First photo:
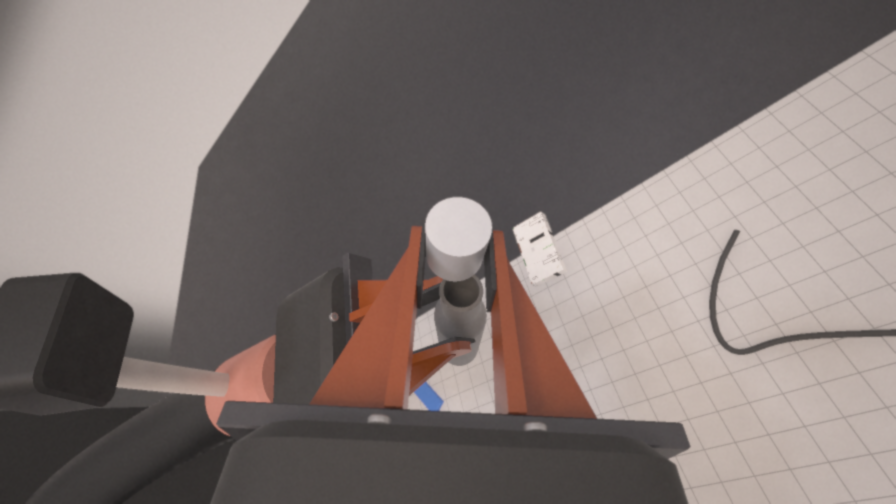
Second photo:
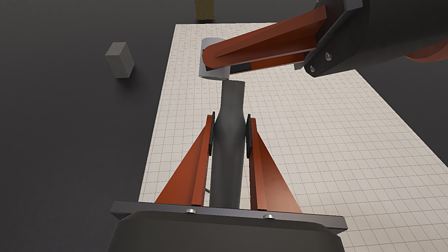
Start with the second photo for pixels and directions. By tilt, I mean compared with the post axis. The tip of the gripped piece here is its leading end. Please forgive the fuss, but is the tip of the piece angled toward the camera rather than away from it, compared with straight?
Yes

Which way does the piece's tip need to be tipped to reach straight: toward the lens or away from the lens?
Away from the lens, by 3°.

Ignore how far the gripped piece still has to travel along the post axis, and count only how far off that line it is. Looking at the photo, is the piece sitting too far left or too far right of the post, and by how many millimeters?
Too far left, 14.4 mm

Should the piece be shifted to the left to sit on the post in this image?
No
